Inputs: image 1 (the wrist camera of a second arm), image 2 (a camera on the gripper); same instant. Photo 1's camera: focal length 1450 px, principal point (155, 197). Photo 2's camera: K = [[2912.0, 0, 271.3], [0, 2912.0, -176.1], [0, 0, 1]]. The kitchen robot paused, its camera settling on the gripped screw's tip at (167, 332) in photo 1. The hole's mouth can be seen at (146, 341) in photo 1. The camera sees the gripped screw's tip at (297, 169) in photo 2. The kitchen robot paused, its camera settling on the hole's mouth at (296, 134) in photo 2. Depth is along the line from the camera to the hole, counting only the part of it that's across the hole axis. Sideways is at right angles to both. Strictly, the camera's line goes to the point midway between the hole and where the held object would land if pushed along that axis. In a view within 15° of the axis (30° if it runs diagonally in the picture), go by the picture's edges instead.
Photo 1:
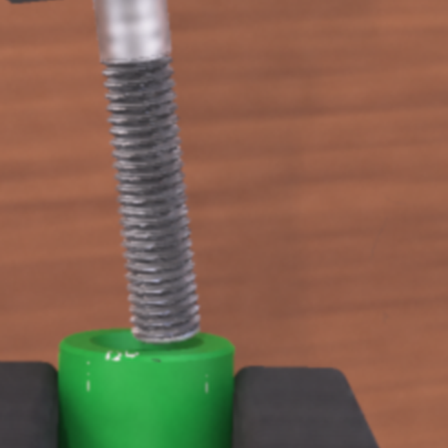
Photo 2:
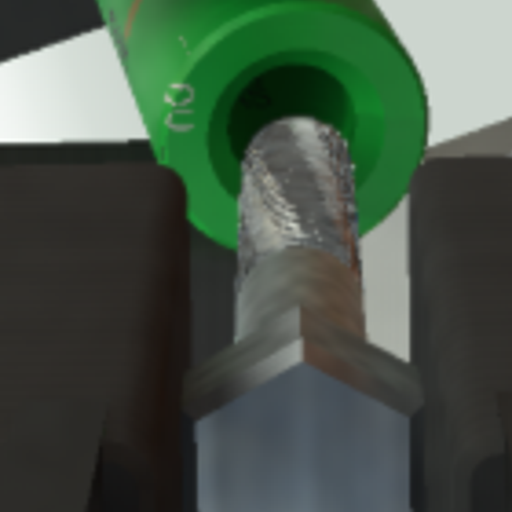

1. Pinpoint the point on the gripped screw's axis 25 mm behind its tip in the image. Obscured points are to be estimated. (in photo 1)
(134, 39)
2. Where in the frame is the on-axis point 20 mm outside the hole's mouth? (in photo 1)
(151, 103)
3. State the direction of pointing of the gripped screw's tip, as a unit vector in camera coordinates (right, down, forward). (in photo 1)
[0.11, 0.96, 0.25]
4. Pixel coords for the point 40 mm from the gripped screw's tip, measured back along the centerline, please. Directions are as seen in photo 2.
(302, 435)
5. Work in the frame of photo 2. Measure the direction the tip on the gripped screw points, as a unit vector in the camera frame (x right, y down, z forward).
[0.00, -0.15, 0.99]
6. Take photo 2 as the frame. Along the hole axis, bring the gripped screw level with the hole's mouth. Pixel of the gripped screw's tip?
(294, 163)
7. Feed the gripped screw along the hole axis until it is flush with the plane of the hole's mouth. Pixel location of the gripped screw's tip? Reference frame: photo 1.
(166, 341)
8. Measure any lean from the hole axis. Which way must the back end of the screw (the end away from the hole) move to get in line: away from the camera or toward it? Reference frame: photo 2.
Away from the camera
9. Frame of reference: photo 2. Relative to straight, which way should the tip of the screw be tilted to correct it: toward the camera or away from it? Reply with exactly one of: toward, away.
toward
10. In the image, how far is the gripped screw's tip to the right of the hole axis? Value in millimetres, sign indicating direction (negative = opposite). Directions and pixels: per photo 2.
-0.8
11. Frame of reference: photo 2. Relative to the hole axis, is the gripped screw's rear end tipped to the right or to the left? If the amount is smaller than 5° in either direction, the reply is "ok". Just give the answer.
left
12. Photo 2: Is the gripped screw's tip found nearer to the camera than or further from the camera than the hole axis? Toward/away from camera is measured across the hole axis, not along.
further
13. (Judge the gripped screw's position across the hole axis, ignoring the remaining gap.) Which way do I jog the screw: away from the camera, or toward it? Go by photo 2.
toward
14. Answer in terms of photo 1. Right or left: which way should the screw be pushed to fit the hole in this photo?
It should be pushed to the left.
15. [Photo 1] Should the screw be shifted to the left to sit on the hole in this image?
Yes
